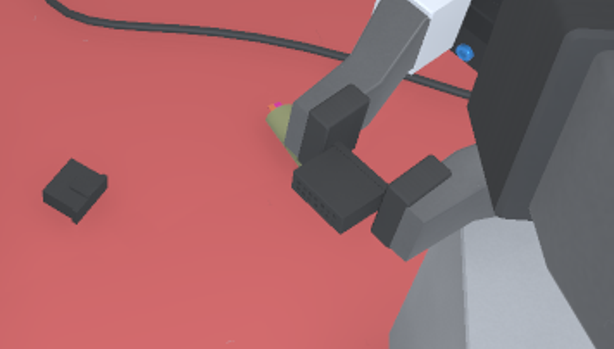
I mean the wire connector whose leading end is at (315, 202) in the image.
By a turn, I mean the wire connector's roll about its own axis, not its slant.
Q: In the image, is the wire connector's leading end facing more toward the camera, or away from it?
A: toward
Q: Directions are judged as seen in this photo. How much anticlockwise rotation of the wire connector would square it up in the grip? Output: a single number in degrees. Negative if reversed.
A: -5.8
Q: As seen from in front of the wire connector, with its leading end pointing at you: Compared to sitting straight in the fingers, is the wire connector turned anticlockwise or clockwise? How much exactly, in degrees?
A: anticlockwise, 5.8°
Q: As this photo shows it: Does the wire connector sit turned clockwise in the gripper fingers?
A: no
